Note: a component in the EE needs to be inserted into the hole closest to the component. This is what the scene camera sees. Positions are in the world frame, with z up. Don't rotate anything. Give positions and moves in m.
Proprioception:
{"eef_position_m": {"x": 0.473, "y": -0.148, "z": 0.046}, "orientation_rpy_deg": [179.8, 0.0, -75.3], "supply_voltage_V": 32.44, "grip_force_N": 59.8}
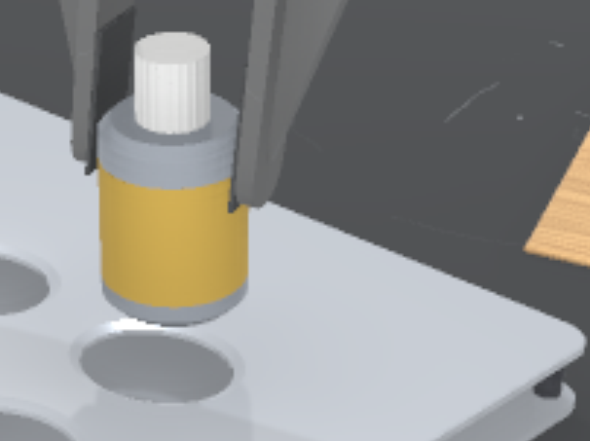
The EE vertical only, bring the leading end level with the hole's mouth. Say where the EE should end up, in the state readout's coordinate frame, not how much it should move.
{"x": 0.473, "y": -0.148, "z": 0.035}
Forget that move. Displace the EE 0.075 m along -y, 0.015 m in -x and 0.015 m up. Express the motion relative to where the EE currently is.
{"x": -0.015, "y": -0.075, "z": 0.015}
